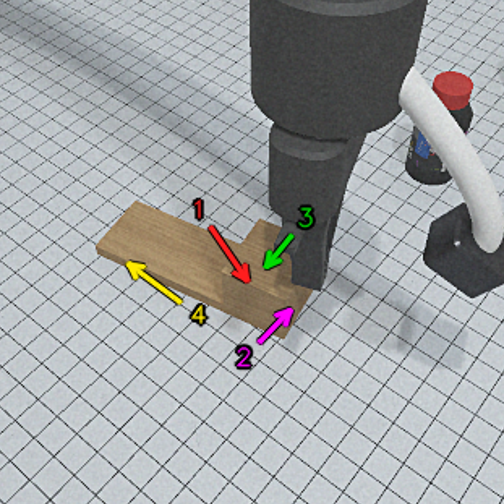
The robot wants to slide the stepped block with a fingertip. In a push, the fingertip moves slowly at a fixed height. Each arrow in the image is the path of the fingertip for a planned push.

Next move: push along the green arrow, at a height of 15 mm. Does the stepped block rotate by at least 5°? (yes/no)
yes
